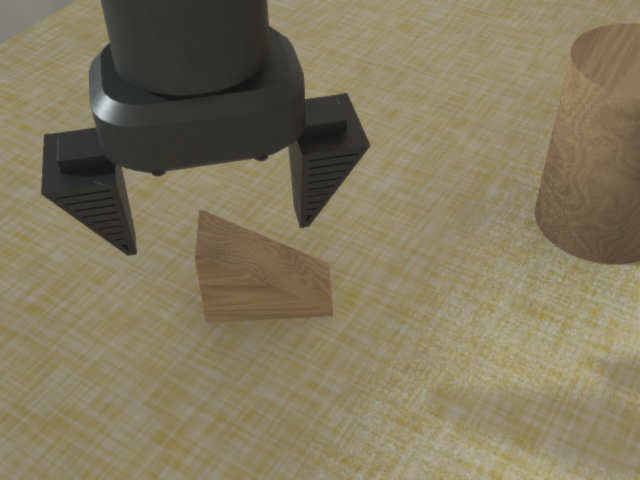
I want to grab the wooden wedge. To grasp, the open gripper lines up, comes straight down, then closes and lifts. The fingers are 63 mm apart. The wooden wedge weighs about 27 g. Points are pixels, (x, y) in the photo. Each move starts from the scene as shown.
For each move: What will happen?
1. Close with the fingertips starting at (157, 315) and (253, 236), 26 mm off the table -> A finger hits the wooden wedge on the way in.
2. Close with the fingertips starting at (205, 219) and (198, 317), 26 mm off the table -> It's held firmly, and lifts cleanly.
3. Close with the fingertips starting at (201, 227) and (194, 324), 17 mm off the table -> It's held firmly, and lifts cleanly.
